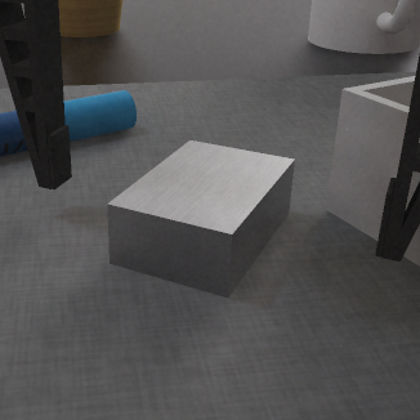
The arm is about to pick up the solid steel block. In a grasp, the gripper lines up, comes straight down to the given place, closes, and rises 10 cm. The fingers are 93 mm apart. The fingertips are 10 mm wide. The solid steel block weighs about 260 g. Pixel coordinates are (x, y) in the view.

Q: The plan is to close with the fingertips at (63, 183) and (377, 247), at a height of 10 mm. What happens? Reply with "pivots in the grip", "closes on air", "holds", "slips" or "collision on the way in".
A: holds
